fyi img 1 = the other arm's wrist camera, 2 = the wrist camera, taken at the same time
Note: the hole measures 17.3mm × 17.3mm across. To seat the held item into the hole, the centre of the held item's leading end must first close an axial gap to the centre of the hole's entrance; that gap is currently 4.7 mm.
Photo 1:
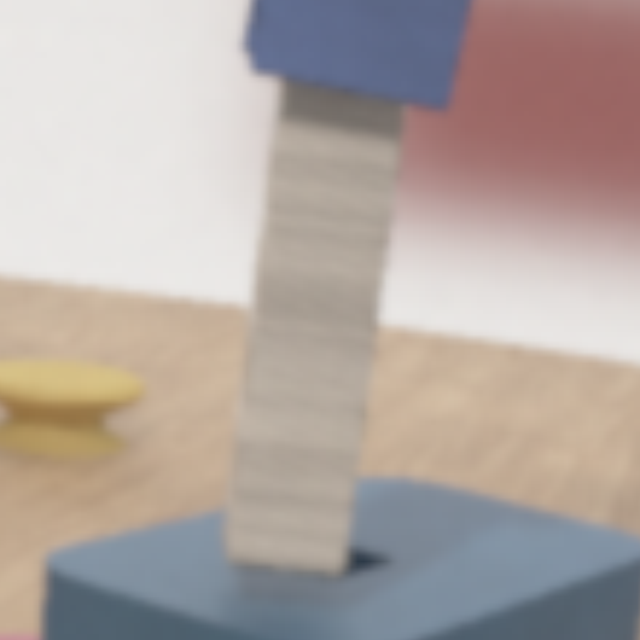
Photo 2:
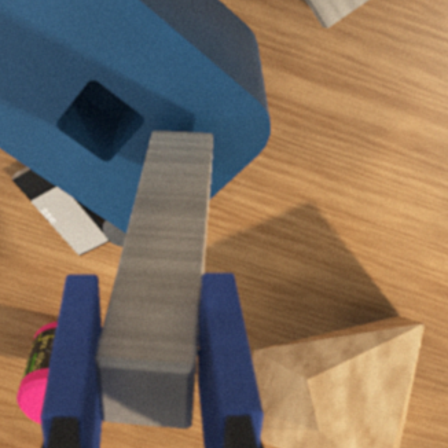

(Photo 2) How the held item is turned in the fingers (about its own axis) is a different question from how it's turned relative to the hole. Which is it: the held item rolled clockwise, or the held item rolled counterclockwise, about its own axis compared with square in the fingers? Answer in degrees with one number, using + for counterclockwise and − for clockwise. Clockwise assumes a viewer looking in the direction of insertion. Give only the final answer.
0

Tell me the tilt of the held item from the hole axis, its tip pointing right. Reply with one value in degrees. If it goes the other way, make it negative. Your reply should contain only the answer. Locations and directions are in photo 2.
3

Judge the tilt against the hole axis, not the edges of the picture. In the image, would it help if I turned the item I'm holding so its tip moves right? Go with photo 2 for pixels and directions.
No

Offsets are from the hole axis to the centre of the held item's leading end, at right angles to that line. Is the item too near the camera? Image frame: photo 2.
No

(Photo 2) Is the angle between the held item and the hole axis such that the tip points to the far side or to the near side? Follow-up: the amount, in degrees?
1° to the far side

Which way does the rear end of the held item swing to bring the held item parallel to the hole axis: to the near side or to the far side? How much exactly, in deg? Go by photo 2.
1° to the far side
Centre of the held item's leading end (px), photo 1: (280, 561)
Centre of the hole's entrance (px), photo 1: (314, 555)
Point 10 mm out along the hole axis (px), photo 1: (322, 487)
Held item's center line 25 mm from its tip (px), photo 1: (304, 371)
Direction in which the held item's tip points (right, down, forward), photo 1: [-0.11, 0.95, 0.30]
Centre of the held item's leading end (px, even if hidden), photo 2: (182, 157)
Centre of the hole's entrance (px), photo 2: (100, 122)
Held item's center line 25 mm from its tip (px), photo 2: (173, 211)
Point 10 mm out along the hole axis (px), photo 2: (94, 141)
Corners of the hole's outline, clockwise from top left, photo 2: (91, 76), (147, 119), (107, 164), (53, 125)
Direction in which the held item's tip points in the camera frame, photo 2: [0.12, -0.61, 0.78]
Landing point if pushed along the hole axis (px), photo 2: (182, 148)
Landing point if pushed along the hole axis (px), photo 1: (276, 595)
